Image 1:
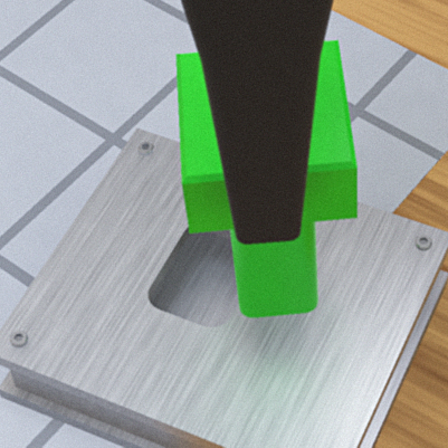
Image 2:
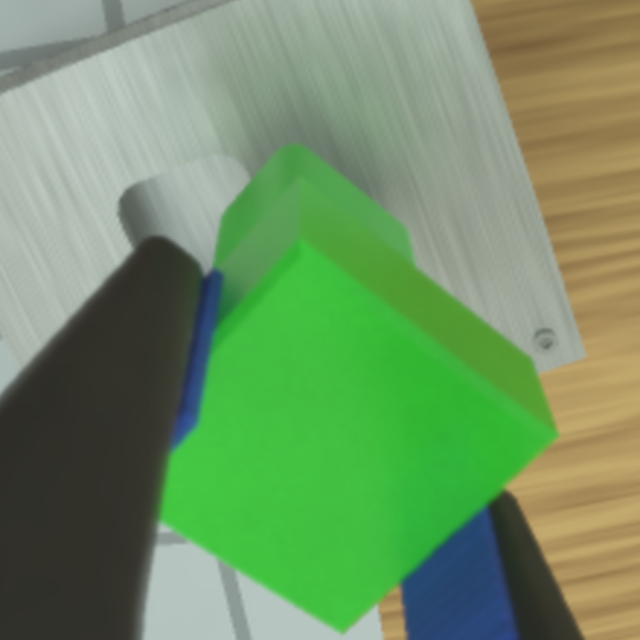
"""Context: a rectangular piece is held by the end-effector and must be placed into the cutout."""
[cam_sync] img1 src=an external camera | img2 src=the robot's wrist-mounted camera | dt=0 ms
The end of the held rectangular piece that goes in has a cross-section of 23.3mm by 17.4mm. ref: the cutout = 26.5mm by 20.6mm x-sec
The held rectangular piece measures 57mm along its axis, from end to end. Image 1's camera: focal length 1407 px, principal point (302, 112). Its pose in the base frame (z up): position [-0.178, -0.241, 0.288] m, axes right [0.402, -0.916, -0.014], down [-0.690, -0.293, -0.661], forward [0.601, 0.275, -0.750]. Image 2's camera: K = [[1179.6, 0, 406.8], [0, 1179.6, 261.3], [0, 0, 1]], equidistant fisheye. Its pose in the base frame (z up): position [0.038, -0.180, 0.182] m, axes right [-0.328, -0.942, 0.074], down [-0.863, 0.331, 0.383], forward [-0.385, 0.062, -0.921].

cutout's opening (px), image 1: (206, 273)
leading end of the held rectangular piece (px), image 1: (275, 270)
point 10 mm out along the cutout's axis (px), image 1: (204, 247)
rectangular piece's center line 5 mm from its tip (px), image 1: (274, 258)
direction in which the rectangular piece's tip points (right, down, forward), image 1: [0.03, 0.64, 0.77]
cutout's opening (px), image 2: (205, 249)
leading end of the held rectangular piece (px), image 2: (315, 232)
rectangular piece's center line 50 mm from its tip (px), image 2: (321, 425)
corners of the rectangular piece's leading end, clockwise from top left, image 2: (290, 134), (419, 237), (338, 323), (210, 226)
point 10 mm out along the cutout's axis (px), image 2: (199, 275)
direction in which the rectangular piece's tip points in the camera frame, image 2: [-0.08, -0.41, 0.91]
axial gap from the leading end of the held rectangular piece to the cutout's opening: 0.010 m
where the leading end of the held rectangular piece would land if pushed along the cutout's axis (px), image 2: (315, 206)
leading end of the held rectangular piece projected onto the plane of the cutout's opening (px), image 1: (276, 296)

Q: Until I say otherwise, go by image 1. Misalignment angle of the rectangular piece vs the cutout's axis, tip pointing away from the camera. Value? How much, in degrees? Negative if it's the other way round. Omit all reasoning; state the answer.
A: +1

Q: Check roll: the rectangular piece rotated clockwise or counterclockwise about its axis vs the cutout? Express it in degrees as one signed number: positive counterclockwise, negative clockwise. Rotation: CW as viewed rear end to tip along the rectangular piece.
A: +29

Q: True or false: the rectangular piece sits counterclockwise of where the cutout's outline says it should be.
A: True.

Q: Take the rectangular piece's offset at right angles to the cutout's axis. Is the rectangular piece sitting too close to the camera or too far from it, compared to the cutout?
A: Too close

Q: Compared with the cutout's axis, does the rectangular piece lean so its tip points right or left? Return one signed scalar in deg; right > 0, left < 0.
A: +1

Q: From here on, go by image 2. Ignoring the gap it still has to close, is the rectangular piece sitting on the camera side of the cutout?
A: Yes
